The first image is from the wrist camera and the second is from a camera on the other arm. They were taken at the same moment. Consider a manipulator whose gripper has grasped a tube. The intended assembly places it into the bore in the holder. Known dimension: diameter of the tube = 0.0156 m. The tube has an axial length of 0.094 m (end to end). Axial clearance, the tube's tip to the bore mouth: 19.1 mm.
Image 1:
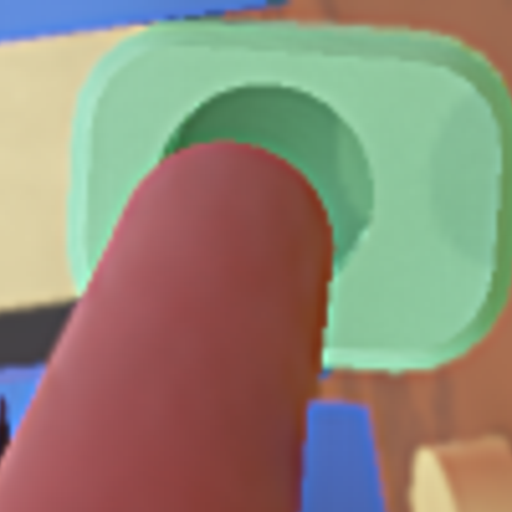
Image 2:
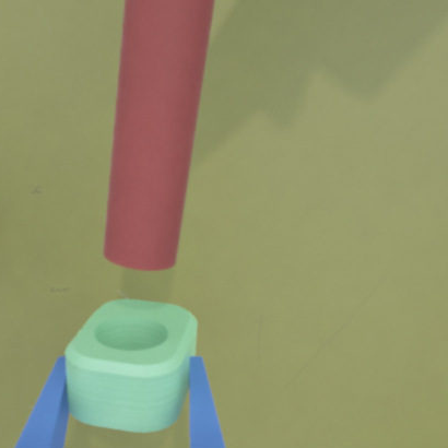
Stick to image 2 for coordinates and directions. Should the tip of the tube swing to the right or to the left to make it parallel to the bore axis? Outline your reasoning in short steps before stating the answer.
Tip at (139, 256)
30 mm back along its center line: (157, 106)
If it were straight, that would be at (142, 104)
The difference has a component of 15.5 px to the right
At about 5.33 px/mm, that's 15.5 / 5.33 = 2.9 mm
Its rear end leans asin(2.9 / 30) = 6° that way, so its tip points to the left
Answer: Right
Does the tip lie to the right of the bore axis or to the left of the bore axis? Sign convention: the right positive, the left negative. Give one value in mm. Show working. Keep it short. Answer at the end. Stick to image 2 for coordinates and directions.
Tip at (139, 256), bore at (131, 332)
Gap along the axis ≈ 19.1 mm
Pushed straight in, it lands at (138, 336)
Its miss has a component of 7.5 px to the right
Scale that way ≈ 4.39 px/mm
Offset = 7.5 / 4.39 = 1.7 mm
Answer: +1.7
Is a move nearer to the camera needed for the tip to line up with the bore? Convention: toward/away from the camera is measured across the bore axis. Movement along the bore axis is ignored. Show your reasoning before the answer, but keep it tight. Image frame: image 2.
Tip at (139, 256), bore at (131, 332)
Gap along the axis ≈ 19.1 mm
Pushed straight in, it lands at (138, 336)
Its miss has a component of 3.8 px nearer to the camera
Scale that way ≈ 2.01 px/mm
Offset = 3.8 / 2.01 = 1.9 mm
Answer: No
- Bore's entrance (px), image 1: (264, 194)
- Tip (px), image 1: (225, 248)
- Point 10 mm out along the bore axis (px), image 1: (255, 207)
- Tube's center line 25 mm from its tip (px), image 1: (201, 333)
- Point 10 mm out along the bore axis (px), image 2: (131, 292)
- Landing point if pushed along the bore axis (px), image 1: (244, 219)
